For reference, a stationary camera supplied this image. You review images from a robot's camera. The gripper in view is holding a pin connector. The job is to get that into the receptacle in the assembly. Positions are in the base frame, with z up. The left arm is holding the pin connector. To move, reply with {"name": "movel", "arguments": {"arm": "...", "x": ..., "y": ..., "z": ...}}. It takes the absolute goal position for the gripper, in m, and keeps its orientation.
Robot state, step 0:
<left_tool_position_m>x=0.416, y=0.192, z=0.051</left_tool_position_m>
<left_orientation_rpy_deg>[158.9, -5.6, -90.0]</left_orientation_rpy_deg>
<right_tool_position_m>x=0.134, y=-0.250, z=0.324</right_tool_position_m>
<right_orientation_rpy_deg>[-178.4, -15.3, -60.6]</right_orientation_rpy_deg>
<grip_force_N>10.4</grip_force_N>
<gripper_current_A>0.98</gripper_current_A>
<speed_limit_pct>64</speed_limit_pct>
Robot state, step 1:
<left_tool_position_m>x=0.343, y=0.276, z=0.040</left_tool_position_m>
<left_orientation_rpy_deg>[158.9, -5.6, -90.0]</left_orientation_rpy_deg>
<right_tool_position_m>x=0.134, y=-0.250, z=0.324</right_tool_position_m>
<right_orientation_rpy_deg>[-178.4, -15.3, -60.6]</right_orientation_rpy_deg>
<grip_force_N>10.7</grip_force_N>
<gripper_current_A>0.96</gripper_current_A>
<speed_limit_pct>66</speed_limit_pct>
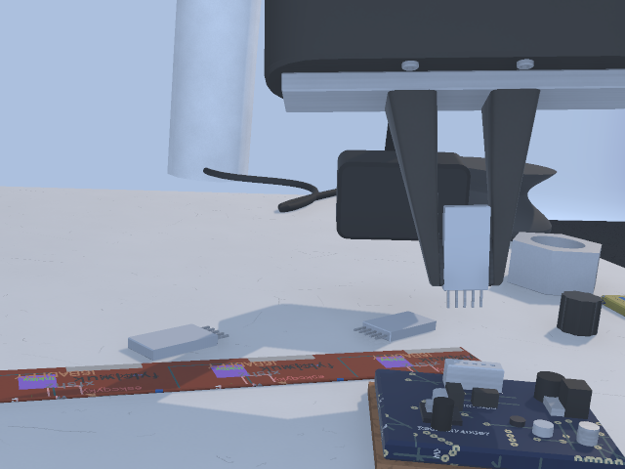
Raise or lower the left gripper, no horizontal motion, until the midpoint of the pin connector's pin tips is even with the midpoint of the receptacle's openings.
{"name": "movel", "arguments": {"arm": "left", "x": 0.343, "y": 0.276, "z": 0.031}}
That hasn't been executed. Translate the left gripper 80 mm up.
{"name": "movel", "arguments": {"arm": "left", "x": 0.343, "y": 0.276, "z": 0.120}}
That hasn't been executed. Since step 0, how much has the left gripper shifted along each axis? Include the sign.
x=-0.073, y=0.084, z=-0.011
